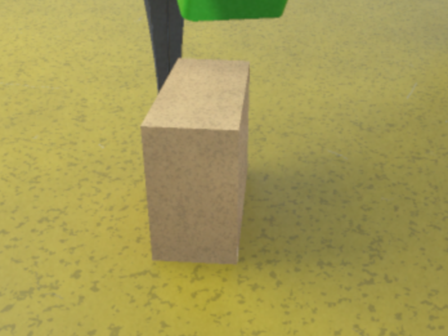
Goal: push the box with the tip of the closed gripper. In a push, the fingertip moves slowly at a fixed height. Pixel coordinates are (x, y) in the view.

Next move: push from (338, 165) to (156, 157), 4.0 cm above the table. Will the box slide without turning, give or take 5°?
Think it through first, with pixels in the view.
In the view, it goes mostly left.
The center of mass is at (205, 152). Projected to the push's height, it's at (204, 138).
The push's line passes below the center of mass.
Pushing left, below the center of mass, turns it clockwise.
Answer: No.
